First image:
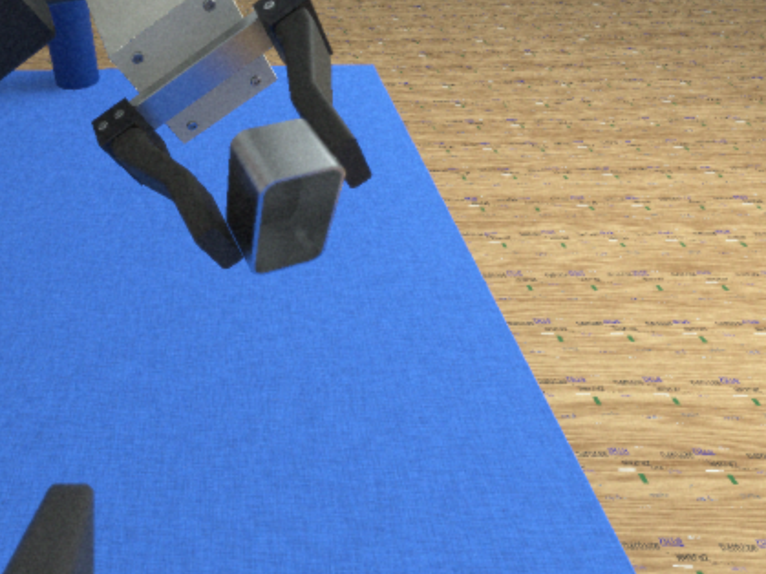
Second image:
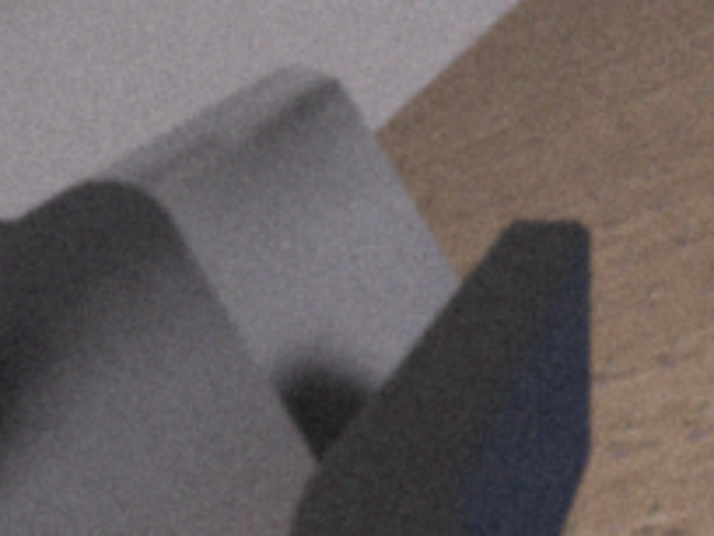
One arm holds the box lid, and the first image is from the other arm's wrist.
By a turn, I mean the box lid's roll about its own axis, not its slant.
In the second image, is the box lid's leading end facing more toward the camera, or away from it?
away
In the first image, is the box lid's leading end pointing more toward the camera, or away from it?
toward
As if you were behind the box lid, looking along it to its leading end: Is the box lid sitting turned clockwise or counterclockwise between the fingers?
counterclockwise
